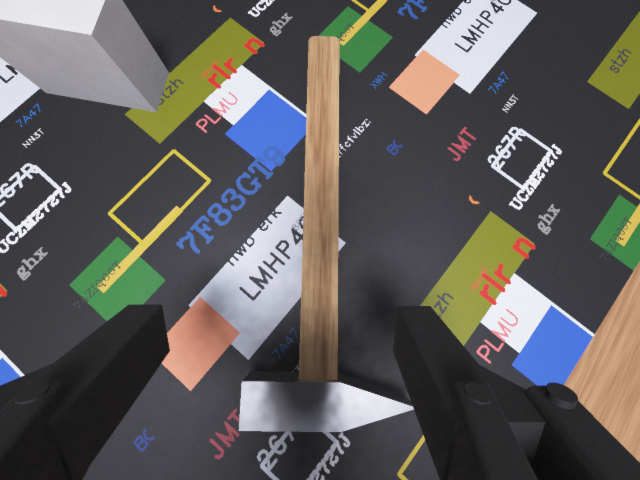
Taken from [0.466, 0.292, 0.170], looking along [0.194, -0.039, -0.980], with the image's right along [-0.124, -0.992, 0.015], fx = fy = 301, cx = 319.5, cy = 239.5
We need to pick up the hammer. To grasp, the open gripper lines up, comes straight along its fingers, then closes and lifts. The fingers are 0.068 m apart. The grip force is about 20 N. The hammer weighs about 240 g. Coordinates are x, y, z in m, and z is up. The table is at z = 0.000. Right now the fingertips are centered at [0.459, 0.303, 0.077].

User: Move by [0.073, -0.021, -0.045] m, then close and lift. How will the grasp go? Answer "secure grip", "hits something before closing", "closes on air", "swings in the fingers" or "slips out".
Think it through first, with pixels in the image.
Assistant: Open fingertips: [250, 162] and [388, 164]
Their height above the table: 0.032 m
Way in: clear.
Between the pads: nothing. They close 0.014 m short of it.
Answer: closes on air
